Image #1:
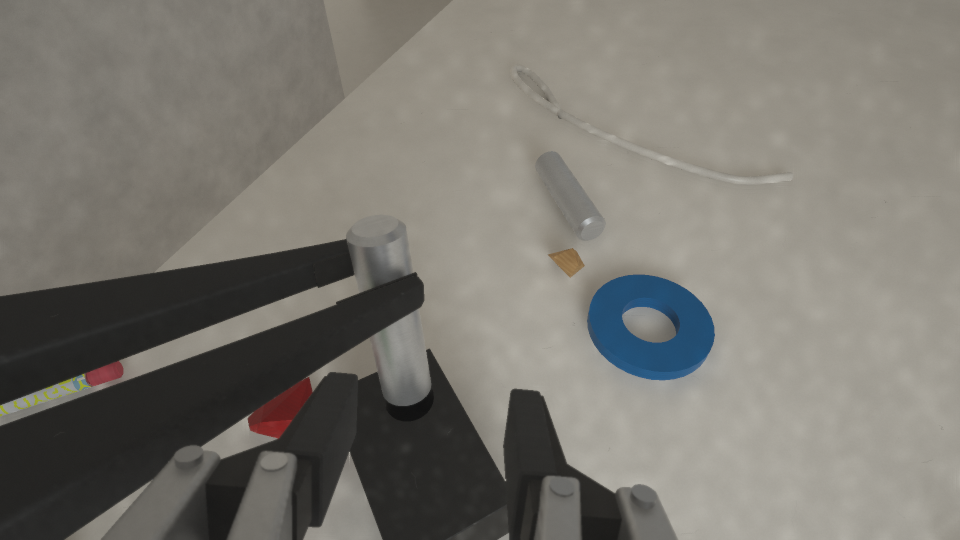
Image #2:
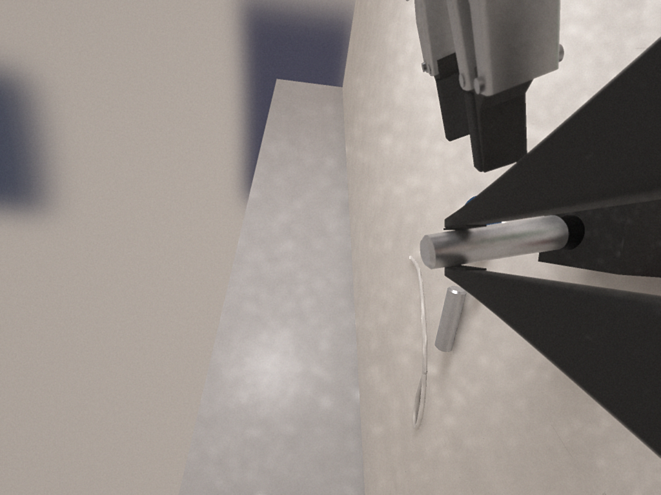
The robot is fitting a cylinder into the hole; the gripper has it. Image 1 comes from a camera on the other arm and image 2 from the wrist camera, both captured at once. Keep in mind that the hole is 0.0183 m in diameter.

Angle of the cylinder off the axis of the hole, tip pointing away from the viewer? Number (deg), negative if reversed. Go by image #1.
-14

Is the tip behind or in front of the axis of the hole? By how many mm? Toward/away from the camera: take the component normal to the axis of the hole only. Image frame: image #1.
0.0 mm
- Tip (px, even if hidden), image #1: (407, 391)
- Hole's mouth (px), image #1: (409, 398)
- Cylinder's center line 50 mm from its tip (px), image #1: (385, 277)
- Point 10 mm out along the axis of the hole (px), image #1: (406, 384)
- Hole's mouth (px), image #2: (567, 232)
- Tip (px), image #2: (557, 231)
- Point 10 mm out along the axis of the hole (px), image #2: (549, 231)
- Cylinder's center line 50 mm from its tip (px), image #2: (460, 247)
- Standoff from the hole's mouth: 5.5 mm
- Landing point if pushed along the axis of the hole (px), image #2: (567, 232)
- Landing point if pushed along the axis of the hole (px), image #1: (409, 398)
